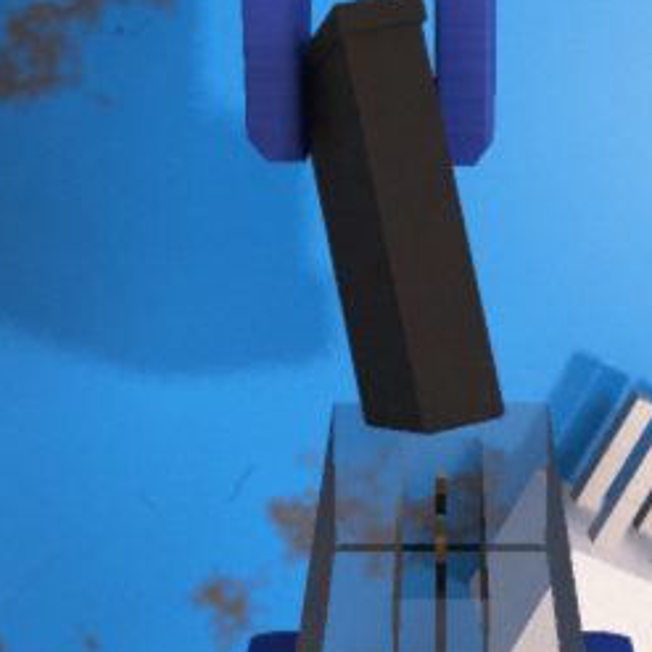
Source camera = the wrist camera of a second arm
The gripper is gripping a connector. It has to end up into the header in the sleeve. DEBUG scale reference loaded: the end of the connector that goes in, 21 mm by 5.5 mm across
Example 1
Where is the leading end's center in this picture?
(429, 422)

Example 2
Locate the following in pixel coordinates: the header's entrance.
(440, 509)

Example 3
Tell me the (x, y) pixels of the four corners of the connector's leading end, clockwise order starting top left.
(365, 427), (432, 411), (506, 417), (425, 436)

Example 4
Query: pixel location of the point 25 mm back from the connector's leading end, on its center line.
(359, 82)

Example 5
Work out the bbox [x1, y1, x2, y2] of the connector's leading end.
[365, 411, 506, 436]

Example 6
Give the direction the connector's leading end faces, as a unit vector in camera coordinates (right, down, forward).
[0.21, 0.97, -0.12]

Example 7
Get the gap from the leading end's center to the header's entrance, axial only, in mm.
4.7 mm

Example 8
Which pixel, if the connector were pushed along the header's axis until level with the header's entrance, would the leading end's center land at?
(429, 481)

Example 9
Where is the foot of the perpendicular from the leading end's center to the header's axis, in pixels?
(440, 448)

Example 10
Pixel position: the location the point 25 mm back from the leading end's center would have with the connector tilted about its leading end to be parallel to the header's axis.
(429, 82)

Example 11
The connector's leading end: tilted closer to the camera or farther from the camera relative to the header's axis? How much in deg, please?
closer, 22.9°

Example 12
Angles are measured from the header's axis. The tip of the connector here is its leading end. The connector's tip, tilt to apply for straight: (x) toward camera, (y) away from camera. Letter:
y

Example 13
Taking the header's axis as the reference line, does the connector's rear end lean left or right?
left

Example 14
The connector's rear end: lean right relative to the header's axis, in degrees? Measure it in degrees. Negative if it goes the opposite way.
-11.9

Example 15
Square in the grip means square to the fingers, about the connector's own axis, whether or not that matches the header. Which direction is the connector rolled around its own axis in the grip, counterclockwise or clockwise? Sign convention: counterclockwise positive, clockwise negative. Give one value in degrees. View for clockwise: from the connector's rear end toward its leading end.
17.7

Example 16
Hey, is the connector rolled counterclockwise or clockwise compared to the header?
counterclockwise

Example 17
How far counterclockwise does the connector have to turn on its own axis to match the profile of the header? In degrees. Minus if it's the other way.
-16.2

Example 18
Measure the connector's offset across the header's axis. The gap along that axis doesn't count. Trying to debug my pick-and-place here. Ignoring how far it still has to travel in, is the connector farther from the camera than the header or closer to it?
Farther

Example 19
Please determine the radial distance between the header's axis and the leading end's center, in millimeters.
3.9 mm

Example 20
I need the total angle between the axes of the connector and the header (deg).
25.7°
